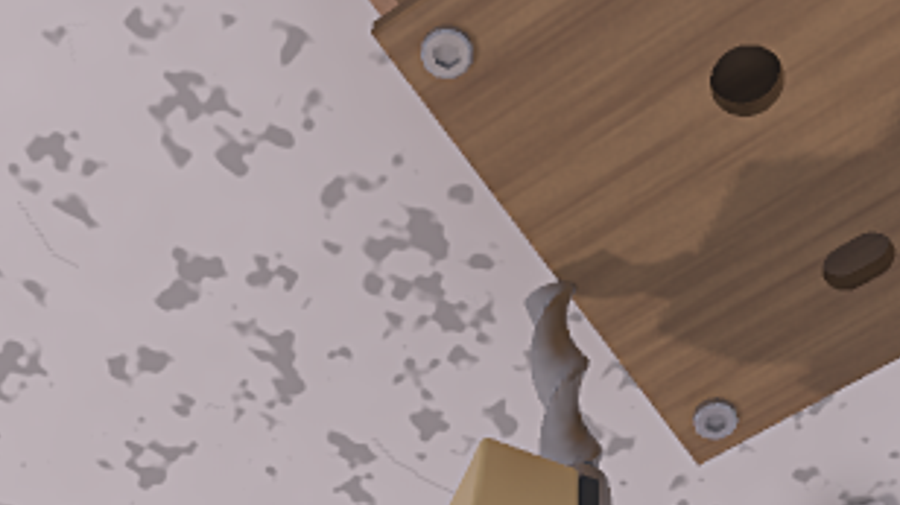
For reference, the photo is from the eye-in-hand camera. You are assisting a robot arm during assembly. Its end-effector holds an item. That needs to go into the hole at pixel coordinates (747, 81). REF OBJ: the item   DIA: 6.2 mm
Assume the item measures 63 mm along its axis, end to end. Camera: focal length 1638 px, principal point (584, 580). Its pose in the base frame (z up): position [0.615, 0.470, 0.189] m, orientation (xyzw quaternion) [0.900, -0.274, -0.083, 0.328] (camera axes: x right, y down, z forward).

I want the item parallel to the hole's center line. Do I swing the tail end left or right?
Left

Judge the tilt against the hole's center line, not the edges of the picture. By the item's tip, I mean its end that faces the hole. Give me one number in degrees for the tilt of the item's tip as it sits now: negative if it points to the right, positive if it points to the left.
+3°

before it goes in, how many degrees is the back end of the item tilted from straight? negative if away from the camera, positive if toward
-2°

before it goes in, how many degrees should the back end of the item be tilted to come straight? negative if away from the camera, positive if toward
+2°

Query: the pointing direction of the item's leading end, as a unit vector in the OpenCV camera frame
[-0.08, -0.65, 0.76]

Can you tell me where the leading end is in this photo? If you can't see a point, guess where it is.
(550, 294)

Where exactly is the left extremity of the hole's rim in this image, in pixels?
(710, 86)

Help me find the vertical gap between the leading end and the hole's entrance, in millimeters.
4.7

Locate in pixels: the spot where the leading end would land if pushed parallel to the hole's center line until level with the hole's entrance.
(550, 273)

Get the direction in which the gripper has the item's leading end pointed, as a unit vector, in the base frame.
[-0.03, 0.05, -1.00]

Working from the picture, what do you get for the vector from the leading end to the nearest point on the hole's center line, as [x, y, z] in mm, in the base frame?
[29.3, 7.1, 0.0]

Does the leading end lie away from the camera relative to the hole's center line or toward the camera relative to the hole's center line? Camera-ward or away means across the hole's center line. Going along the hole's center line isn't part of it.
Away

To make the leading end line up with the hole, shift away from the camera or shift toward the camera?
Toward

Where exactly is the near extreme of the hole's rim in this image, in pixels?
(744, 45)

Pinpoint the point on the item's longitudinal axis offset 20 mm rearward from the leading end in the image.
(564, 397)

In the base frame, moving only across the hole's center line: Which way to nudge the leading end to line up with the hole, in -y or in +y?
+y

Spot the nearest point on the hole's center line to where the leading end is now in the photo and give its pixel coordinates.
(752, 99)
